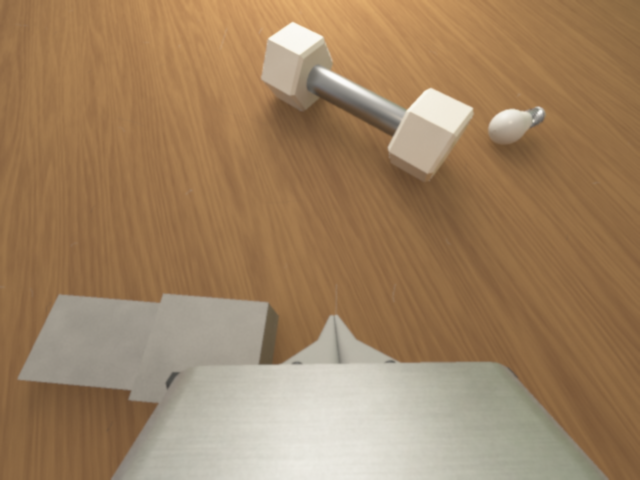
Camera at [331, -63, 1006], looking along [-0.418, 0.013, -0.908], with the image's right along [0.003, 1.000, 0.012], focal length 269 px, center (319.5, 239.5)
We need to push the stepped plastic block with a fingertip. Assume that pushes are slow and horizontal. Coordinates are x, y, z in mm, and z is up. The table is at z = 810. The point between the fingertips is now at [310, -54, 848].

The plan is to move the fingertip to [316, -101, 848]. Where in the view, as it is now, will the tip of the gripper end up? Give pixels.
[247, 333]

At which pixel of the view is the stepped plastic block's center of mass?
[185, 347]

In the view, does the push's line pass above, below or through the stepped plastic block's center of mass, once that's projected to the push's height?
Through it

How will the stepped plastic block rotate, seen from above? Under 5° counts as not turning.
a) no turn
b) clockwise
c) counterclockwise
a

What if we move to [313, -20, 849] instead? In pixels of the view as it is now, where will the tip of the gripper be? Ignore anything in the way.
[394, 327]

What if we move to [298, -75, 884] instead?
[291, 284]
